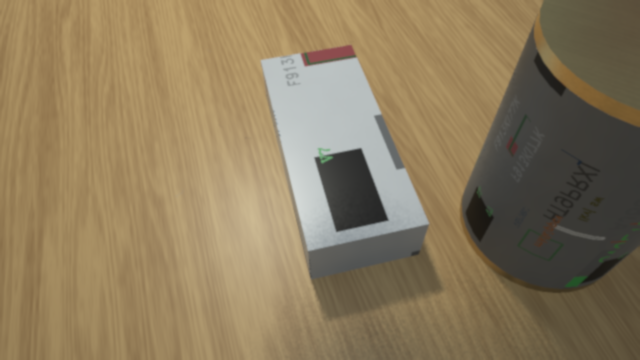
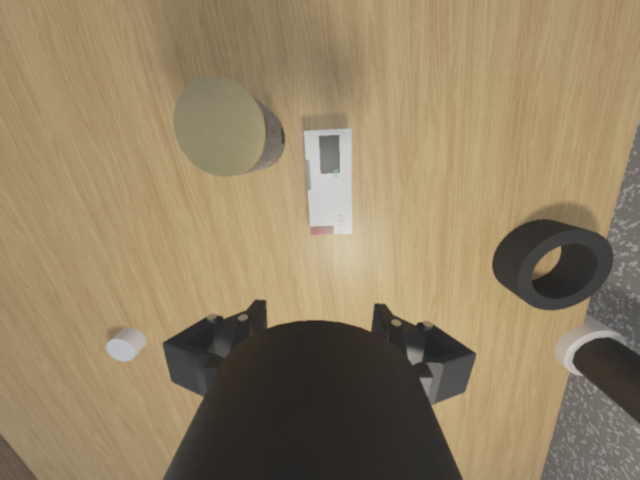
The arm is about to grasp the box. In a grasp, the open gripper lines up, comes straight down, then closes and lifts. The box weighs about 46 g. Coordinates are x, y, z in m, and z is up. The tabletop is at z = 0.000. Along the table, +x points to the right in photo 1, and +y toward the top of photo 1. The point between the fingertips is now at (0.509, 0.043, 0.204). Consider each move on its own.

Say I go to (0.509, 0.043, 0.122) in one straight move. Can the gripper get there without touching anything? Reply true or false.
true

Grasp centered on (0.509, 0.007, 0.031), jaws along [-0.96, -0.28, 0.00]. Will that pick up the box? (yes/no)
no

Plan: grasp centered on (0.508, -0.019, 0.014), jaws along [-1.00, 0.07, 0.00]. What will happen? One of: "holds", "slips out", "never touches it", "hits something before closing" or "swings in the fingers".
hits something before closing

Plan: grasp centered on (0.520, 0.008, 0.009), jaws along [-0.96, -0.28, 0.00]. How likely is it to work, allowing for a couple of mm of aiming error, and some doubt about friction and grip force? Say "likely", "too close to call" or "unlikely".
unlikely

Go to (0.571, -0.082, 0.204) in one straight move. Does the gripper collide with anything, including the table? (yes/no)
no

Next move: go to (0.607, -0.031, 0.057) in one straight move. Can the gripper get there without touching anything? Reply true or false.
false
